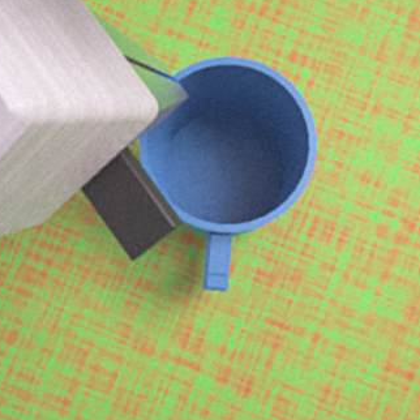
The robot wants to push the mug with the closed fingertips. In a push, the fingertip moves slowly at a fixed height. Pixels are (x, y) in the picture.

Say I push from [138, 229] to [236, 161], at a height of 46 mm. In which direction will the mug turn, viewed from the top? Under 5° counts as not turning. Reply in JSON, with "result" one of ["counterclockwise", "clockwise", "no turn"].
{"result": "no turn"}
